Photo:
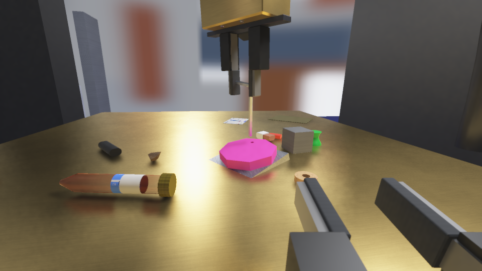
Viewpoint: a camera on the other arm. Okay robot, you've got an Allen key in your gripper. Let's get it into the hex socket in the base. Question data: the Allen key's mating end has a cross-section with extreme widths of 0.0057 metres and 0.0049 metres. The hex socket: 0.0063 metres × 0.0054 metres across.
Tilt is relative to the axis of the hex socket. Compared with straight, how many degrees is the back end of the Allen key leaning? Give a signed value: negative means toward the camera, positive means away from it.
-7°
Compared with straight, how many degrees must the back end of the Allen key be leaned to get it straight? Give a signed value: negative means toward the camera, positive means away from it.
+7°
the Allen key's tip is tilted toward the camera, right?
no
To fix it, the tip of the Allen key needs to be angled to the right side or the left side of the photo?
It needs to be angled to the right side.
